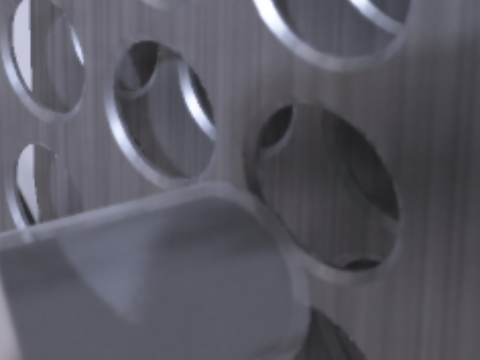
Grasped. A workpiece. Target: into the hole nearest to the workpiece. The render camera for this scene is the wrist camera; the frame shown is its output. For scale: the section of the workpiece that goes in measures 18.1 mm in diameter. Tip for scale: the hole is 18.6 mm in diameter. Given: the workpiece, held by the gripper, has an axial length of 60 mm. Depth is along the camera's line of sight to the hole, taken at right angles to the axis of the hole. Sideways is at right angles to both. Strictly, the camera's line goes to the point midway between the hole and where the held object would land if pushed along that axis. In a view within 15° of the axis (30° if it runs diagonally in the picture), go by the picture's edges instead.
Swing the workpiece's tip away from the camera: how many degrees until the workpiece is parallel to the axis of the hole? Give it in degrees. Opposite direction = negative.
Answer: -5
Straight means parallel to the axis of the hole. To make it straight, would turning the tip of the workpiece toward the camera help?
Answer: Yes
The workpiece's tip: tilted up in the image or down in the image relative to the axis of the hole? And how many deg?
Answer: Down, 5°
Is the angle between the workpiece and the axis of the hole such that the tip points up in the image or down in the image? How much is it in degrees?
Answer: Down, 5°
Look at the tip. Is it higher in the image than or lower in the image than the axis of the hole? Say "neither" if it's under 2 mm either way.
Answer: Lower
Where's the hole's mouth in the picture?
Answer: (317, 189)
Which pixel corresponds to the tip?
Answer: (240, 271)
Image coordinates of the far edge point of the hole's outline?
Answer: (266, 214)
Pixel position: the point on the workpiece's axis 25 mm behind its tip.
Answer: (48, 333)
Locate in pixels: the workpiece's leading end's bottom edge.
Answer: (279, 355)
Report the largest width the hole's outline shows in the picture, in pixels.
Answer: 186 px
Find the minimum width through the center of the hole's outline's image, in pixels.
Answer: 121 px
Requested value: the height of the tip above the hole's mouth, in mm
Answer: 15.0 mm
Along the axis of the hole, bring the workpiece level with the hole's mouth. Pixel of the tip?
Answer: (335, 224)
